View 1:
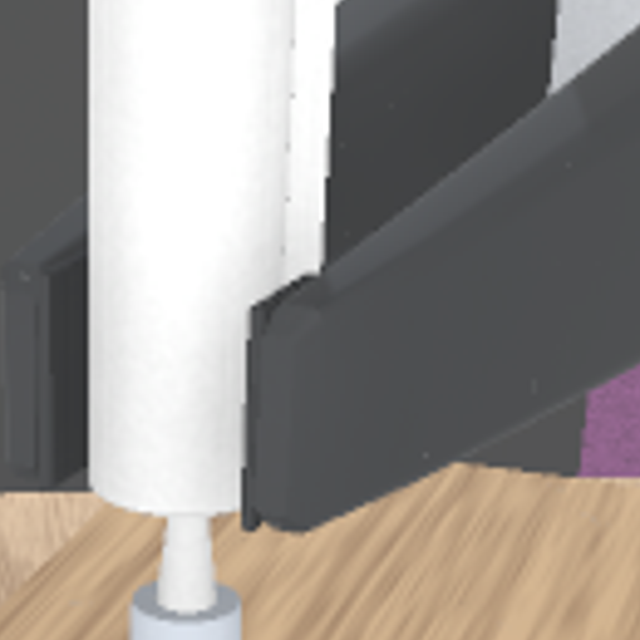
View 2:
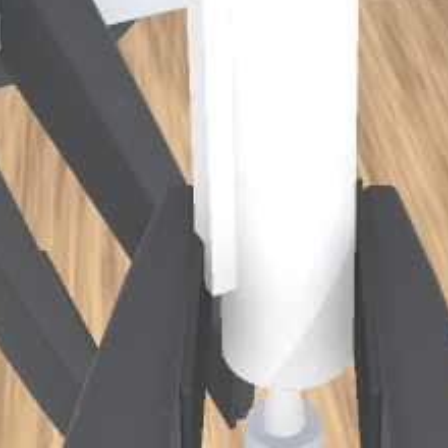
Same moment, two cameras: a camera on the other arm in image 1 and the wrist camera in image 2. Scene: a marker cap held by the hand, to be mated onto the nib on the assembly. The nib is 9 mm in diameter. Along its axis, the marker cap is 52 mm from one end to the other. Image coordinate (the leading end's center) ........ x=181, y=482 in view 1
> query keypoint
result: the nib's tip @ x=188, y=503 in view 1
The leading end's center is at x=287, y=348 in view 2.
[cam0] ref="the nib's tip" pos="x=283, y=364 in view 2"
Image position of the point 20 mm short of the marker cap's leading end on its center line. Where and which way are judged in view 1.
x=188, y=200

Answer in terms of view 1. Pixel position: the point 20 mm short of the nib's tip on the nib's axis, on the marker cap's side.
x=195, y=224

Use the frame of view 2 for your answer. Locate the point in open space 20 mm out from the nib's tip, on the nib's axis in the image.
x=284, y=199

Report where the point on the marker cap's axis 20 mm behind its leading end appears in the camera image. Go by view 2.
x=286, y=180

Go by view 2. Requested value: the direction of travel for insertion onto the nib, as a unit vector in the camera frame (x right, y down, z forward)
[0.00, 0.92, 0.39]

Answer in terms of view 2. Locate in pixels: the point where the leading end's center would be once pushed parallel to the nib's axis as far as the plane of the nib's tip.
x=287, y=361

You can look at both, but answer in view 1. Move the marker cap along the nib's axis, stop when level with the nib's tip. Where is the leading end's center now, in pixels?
x=181, y=504

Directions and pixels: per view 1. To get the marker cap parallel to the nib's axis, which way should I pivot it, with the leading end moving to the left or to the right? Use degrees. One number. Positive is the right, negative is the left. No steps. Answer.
0.0

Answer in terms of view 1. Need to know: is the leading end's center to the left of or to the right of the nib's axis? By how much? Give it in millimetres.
left, 0.5 mm

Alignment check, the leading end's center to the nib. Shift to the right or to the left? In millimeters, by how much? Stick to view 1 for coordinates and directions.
right, 0.5 mm

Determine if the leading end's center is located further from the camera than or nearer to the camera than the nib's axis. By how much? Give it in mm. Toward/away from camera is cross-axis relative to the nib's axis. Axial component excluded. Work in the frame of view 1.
nearer, 0.2 mm

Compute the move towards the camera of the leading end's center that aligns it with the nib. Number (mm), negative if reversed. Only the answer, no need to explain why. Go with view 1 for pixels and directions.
-0.2

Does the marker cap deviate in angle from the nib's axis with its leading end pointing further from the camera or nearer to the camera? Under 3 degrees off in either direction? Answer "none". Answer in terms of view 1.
none

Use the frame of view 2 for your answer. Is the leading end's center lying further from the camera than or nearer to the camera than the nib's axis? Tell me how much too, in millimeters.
further, 0.4 mm
